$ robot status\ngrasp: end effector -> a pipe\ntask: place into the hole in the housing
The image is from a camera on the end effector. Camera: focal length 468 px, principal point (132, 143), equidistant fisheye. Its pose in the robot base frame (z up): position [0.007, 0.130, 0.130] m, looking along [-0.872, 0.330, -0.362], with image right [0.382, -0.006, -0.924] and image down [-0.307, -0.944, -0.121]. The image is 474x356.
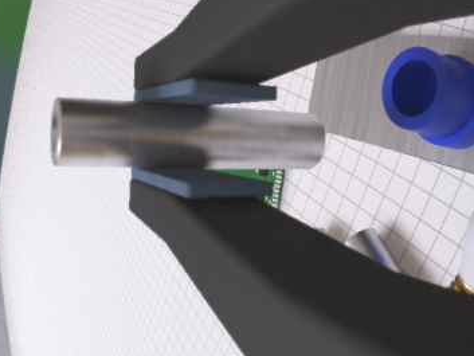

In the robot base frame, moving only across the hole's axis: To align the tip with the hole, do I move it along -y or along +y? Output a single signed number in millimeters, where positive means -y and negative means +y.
-10.1

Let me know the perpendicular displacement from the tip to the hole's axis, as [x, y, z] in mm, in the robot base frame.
[21.0, 10.1, 0.0]

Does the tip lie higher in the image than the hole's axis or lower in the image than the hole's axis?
lower

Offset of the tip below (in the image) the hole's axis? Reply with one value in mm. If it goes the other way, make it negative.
19.5

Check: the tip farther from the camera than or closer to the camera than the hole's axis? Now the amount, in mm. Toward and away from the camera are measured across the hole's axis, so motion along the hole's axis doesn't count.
farther, 12.8 mm

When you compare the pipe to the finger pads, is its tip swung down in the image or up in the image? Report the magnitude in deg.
0°

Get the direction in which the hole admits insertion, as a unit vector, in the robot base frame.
[0.00, 0.00, -1.00]

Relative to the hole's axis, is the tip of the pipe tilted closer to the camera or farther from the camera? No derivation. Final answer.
closer

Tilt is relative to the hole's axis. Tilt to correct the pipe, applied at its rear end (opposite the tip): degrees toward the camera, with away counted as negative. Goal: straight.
3°

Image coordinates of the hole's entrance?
(413, 87)

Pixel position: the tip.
(307, 141)

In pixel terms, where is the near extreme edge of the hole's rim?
(436, 92)

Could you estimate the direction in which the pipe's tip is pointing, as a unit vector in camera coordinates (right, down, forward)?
[0.96, 0.03, 0.29]

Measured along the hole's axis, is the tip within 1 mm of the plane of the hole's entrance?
no

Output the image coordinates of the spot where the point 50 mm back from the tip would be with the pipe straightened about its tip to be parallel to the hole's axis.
(117, 109)

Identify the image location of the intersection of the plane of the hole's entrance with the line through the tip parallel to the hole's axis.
(361, 150)
